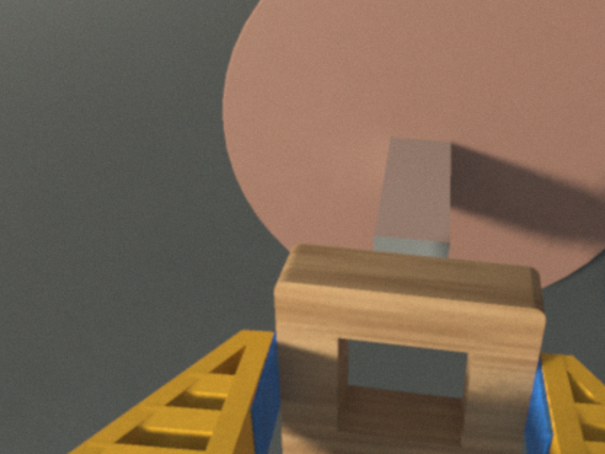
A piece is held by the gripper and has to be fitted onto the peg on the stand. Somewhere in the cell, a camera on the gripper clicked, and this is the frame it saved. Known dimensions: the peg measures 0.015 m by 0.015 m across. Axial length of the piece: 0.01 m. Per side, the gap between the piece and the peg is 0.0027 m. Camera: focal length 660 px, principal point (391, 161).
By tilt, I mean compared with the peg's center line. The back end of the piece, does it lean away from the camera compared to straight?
No

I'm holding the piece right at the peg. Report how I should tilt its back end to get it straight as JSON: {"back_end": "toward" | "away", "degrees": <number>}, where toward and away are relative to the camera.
{"back_end": "away", "degrees": 3}

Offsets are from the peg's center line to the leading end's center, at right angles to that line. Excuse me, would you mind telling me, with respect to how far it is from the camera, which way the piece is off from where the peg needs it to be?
Too near the camera

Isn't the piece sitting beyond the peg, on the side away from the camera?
No

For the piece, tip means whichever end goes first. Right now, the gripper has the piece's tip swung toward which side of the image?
Right

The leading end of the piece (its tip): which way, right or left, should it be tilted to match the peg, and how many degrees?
Left, 2°

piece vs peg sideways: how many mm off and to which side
1 mm, right

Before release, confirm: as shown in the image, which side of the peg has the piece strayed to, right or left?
Right

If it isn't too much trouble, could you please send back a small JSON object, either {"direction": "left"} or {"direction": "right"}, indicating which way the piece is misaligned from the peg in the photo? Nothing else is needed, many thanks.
{"direction": "right"}
